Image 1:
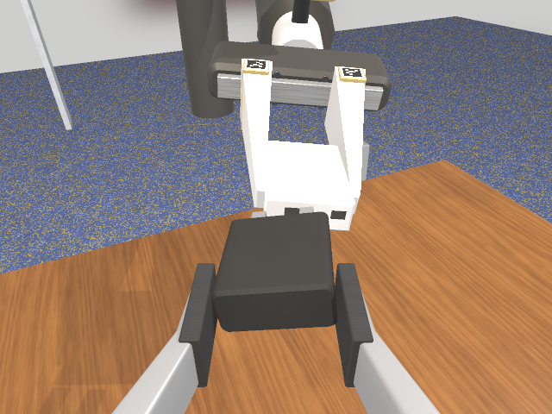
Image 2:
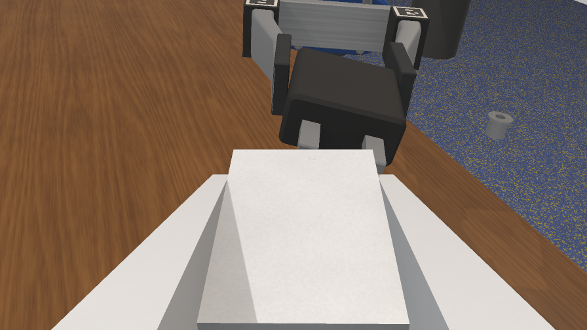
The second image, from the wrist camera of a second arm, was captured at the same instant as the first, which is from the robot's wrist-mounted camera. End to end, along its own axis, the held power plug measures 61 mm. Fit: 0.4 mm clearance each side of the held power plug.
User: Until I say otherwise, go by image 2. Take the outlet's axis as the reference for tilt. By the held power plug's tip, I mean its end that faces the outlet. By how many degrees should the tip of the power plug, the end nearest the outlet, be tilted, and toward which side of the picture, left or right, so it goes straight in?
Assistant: 4° to the right

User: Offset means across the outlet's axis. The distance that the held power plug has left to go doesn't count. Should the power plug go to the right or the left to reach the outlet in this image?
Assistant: The left

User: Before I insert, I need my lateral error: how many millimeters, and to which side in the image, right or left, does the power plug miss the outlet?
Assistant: 15 mm, right
